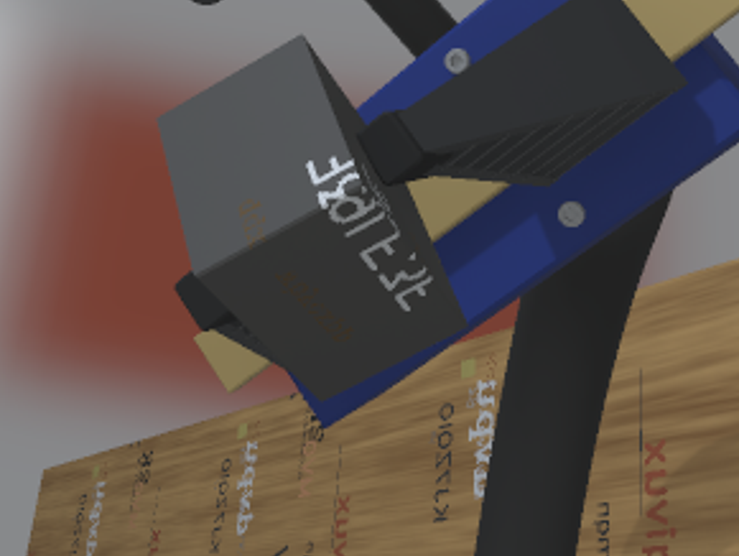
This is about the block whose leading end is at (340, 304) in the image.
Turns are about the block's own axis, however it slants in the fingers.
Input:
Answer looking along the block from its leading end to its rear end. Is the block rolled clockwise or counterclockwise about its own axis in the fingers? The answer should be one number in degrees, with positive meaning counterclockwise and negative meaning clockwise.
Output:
-16

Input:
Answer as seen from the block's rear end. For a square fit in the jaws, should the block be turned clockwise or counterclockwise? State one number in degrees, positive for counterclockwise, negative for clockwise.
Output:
-16

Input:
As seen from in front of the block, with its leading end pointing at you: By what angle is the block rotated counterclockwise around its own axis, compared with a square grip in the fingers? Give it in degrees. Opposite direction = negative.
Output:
-16
